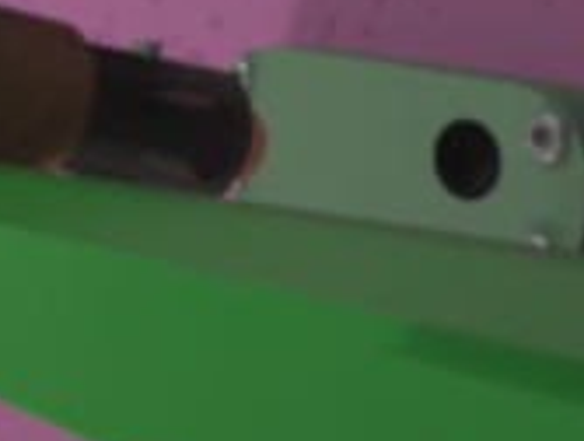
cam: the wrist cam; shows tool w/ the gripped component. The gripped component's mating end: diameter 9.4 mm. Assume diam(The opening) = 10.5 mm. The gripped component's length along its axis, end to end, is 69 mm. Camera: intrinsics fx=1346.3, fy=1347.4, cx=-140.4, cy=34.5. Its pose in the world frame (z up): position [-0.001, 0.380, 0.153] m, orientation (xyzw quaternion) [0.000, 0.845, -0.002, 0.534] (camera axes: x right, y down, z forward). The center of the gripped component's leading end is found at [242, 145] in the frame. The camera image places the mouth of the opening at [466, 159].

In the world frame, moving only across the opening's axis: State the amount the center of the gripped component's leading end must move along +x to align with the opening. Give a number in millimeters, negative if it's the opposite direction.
1.4
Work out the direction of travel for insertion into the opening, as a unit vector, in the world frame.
[0.00, 0.00, -1.00]
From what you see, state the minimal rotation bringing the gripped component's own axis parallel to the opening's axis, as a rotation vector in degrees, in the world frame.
[-12, -1, 0]
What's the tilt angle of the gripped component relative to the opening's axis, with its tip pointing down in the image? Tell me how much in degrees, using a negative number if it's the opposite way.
12
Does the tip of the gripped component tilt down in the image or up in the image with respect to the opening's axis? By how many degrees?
down, 12 deg
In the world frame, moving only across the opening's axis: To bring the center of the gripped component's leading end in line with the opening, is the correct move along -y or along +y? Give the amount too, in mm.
+y, 3.1 mm
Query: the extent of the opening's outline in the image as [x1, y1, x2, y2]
[432, 118, 502, 201]
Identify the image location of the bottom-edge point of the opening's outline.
[470, 201]
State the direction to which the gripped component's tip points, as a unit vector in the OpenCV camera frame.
[0.89, 0.21, 0.41]
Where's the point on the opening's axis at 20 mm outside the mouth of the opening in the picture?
[348, 165]
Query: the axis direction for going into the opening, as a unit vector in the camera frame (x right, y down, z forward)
[0.90, 0.00, 0.43]
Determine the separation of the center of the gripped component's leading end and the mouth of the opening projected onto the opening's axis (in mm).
37.5 mm
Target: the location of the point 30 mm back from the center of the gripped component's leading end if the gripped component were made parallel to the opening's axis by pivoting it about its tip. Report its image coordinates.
[16, 154]
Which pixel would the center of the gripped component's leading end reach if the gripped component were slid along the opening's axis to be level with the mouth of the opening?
[475, 136]
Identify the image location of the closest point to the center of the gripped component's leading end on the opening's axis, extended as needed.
[233, 171]
